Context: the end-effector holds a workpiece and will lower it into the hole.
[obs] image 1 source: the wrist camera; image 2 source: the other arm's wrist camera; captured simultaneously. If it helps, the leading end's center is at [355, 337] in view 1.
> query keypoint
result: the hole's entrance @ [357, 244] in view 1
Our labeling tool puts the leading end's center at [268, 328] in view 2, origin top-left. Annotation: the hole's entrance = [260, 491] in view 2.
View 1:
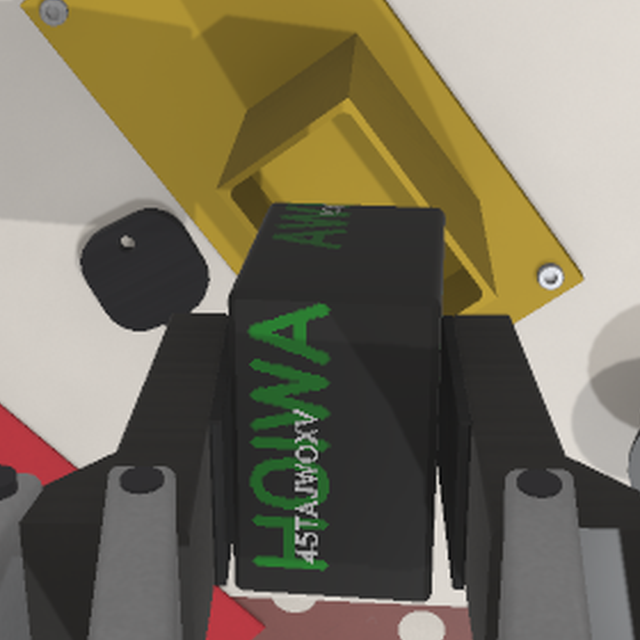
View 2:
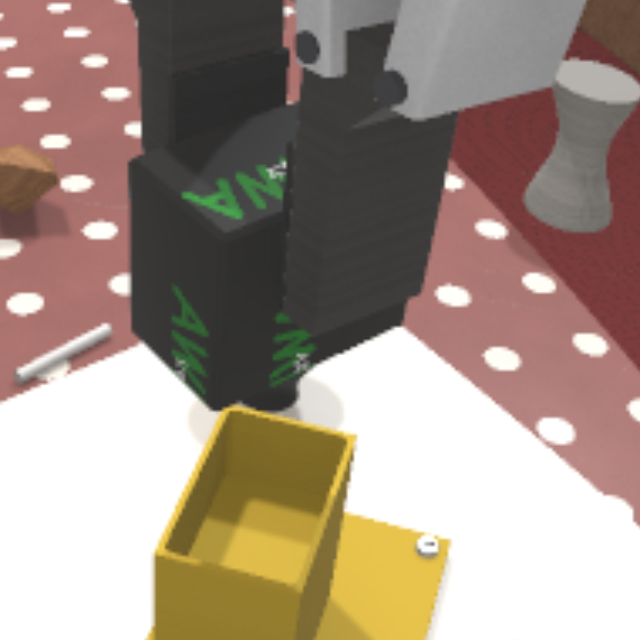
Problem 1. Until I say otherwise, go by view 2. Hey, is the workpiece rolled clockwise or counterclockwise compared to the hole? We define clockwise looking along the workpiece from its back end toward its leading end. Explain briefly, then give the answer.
Across its leading end, its midline runs from [174, 371] to [355, 289]
Matched to the hole, that would run from [235, 403] to [298, 262]
So it's rolled about 36° clockwise
Answer: clockwise
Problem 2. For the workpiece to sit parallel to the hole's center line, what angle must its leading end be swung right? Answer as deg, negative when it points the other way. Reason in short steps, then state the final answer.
Leading end at [268, 328]
30 mm back along its center line: [281, 188]
If it were straight, that would be at [280, 182]
The difference has a component of 1.8 px right
At about 6.27 px/mm, that's 1.8 / 6.27 = 0.3 mm
Its back end leans asin(0.3 / 30) = 1° that way, so its leading end points left
Answer: 1
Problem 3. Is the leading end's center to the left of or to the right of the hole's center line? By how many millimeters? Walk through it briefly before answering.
Leading end at [268, 328], hole at [260, 491]
Gap along the axis ≈ 41.1 mm
Pushed straight in, it lands at [254, 490]
Its miss has a component of 5.8 px left
Scale that way ≈ 5.0 px/mm
Offset = 5.8 / 5.0 = 1.2 mm
Answer: left, 1.2 mm
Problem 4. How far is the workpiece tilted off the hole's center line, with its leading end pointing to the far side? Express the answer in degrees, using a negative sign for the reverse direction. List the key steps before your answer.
If it were straight, the workpiece would be seen about 52° from end-on
It's seen about 49° from end-on
Its back end leans 52 - 49 = 3° to the near side, so its leading end points to the far side
Answer: 3
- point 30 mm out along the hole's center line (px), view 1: [352, 312]
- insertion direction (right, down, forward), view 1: [0.06, -0.35, 0.93]
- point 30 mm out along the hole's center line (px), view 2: [271, 376]
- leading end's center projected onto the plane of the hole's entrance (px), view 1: [361, 239]
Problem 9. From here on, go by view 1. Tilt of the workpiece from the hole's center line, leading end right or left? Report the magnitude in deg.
right, 3°
